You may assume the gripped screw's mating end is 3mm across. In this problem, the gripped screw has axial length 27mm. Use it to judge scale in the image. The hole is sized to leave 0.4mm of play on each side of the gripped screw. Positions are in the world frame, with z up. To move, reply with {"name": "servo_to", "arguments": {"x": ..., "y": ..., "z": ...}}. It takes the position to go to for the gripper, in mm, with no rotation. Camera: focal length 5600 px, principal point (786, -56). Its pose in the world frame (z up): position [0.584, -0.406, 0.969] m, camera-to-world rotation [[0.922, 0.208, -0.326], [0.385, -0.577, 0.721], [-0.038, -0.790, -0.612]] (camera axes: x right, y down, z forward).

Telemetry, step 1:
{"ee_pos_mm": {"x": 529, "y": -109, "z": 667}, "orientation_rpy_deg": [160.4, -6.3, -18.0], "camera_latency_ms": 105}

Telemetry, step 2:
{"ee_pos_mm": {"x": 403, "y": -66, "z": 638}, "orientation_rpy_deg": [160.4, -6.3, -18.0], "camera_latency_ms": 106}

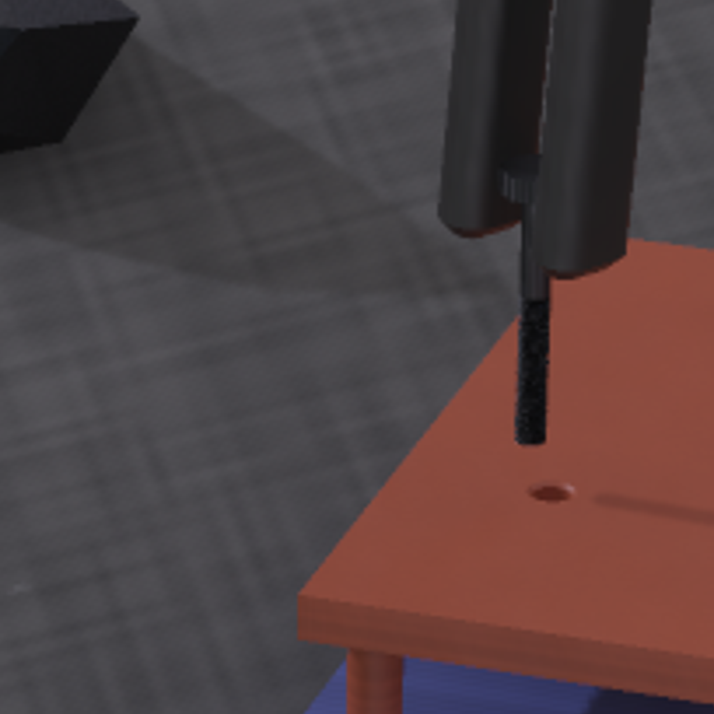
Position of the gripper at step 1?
{"x": 529, "y": -109, "z": 667}

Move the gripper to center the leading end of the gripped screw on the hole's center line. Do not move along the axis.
{"name": "servo_to", "arguments": {"x": 405, "y": -66, "z": 638}}

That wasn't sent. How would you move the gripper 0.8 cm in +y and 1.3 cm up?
{"name": "servo_to", "arguments": {"x": 403, "y": -58, "z": 651}}
